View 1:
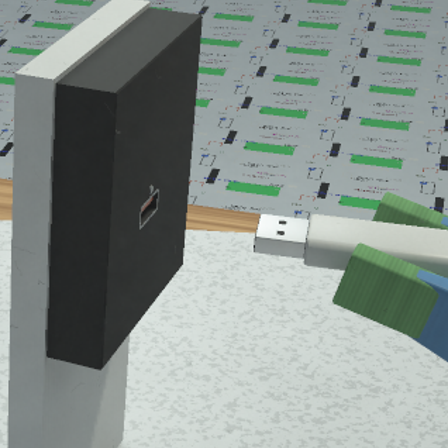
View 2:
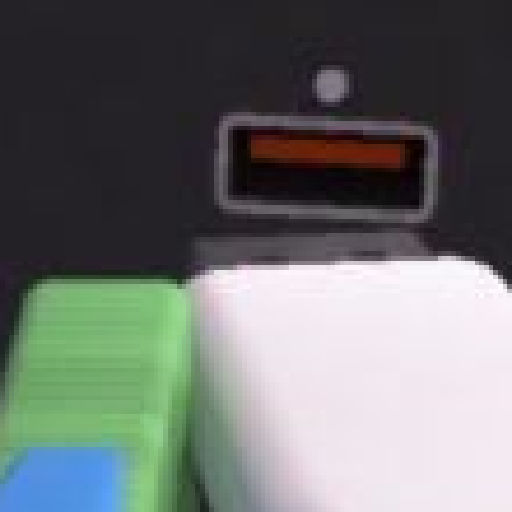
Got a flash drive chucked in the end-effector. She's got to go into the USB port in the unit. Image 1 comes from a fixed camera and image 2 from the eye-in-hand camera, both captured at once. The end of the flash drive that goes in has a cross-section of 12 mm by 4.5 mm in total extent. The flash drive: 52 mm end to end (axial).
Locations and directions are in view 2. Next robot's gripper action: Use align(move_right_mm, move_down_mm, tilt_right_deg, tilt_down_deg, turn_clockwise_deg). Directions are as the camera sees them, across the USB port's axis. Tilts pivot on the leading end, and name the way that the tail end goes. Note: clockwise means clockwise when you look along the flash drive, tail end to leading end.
align(0.8, -0.4, -10, -1, 4)
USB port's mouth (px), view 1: (149, 208)
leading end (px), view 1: (256, 232)
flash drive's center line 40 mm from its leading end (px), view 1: (429, 254)
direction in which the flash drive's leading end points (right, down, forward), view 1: [-0.95, -0.13, 0.28]
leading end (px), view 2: (302, 275)
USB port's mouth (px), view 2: (326, 168)
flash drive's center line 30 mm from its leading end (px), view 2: (402, 444)
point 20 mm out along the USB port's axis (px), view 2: (320, 236)
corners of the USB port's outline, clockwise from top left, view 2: (229, 123), (428, 135), (423, 213), (224, 201)
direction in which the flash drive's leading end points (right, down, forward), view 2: [-0.15, -0.13, 0.98]
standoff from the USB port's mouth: 28 mm
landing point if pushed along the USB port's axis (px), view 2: (312, 174)
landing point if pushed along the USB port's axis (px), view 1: (147, 211)
